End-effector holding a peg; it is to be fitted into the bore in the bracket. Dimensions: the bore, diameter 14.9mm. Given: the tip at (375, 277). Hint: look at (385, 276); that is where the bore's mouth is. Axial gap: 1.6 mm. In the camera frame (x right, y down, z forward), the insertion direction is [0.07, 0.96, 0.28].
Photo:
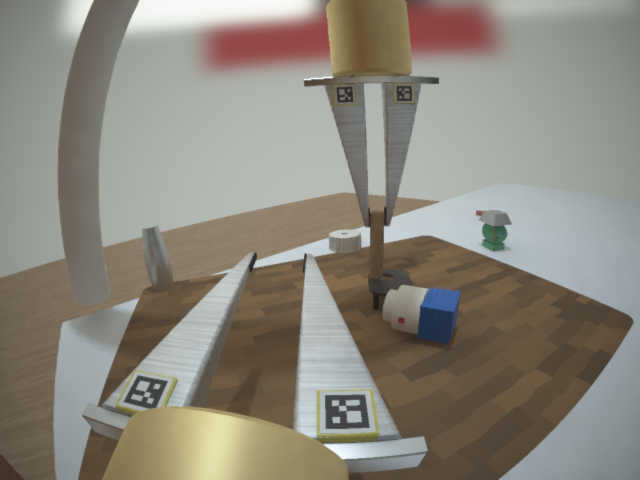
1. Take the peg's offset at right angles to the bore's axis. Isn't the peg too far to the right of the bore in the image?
No
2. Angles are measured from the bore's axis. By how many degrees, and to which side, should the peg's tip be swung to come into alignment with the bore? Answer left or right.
2 degrees, right
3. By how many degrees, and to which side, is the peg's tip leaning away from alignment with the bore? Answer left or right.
2 degrees, left
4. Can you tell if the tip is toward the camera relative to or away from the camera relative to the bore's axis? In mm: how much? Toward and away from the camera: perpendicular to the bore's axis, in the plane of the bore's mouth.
Unclear from this view: probably between 10 mm toward and 0 mm. I'd look again from closer, or from another side.
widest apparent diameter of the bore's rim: 16 px
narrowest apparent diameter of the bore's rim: 6 px
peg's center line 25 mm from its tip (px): (376, 252)
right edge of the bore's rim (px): (393, 276)
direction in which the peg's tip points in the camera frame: [0.03, 0.96, 0.28]
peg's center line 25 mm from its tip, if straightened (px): (375, 252)
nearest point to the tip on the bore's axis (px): (385, 275)
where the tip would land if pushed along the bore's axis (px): (375, 279)
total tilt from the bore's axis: 2°
